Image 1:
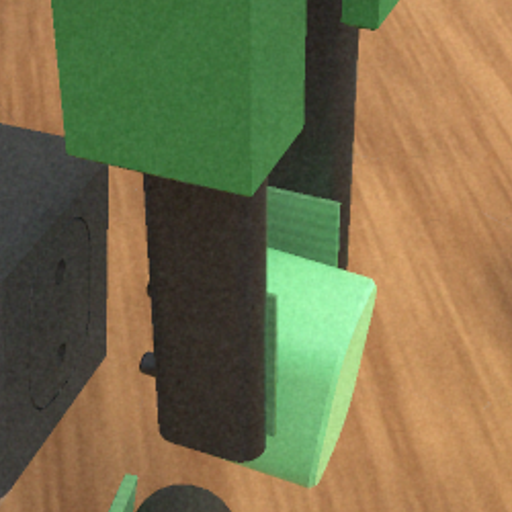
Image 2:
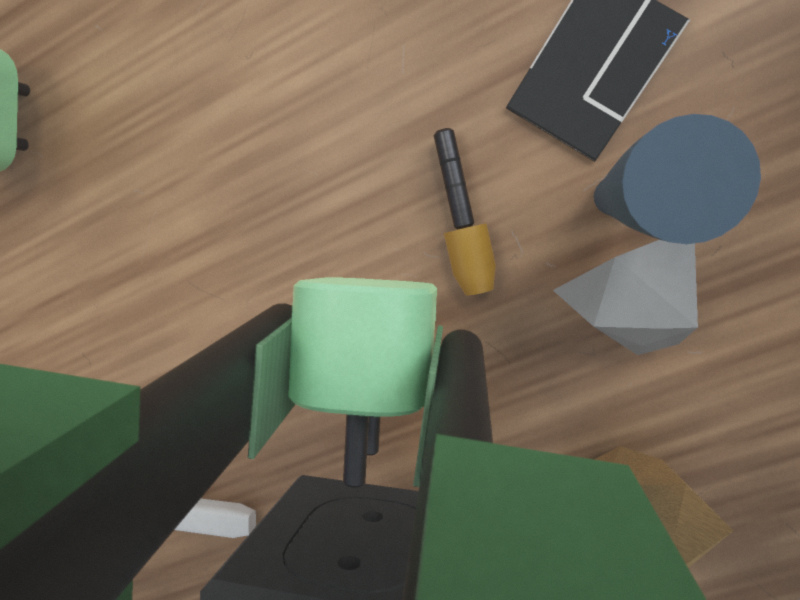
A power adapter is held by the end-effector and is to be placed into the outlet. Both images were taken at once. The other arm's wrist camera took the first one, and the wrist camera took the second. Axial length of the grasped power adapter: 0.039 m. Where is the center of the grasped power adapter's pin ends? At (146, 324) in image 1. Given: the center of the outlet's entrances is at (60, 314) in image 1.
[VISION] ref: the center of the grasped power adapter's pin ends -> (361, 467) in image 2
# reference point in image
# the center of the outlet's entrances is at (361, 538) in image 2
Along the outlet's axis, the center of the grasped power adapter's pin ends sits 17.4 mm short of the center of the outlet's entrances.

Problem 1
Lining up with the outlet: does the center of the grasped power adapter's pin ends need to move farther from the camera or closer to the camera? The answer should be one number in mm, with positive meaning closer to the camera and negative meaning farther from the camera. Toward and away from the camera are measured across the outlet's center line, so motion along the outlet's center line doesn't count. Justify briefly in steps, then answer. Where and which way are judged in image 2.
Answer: Image 2: tip at (361, 467), outlet at (361, 538)
Image 1: tip at (146, 324), outlet at (60, 314)
Let g be the gap along the axis, d the offset away from image 2's camera, and s the offset to the right in image 2
s ≈ -0.6 mm
In image 2 it looks 13.6 mm out along the axis: 0.86 g + 0.51 d = 13.6
In image 1 it looks -2.1 mm across the axis (down is positive): 0.63 d + 0.78 s = -2.1
Solving: g = 17.4 mm, d = -2.6 mm
Final answer: -2.6

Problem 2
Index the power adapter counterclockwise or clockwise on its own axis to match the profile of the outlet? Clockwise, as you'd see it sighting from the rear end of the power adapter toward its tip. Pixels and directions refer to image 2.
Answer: Clockwise

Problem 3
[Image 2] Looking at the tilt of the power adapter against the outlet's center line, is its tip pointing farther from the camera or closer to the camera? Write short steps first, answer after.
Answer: Tip at (361, 467)
30 mm back along its center line: (369, 324)
If it were straight, that would be at (367, 325)
The difference has a component of 2.5 px farther from the camera
At about 0.96 px/mm, that's 2.5 / 0.96 = 2.6 mm
Its rear end leans asin(2.6 / 30) = 5° that way, so its tip points closer to the camera
Final answer: Closer
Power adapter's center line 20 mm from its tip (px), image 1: (247, 356)
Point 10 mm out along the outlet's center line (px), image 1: (109, 326)
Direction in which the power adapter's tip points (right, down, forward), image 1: [-0.92, -0.31, 0.23]
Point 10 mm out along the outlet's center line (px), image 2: (363, 494)
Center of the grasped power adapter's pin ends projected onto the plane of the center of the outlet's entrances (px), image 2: (359, 544)
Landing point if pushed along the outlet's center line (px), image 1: (59, 302)
